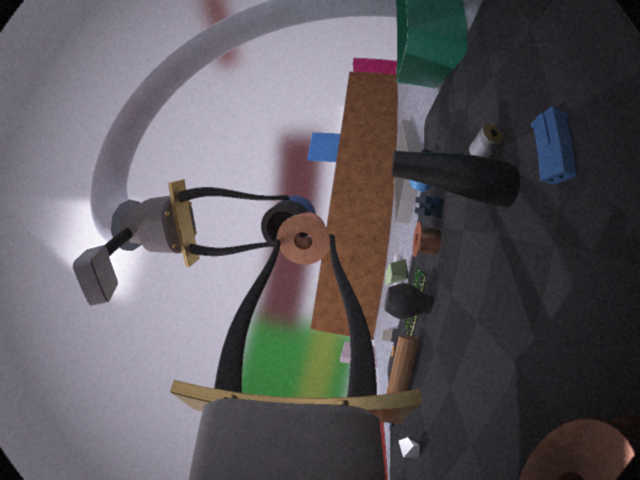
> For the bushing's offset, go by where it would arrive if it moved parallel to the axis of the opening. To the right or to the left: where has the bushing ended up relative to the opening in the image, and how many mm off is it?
To the right, 20.3 mm
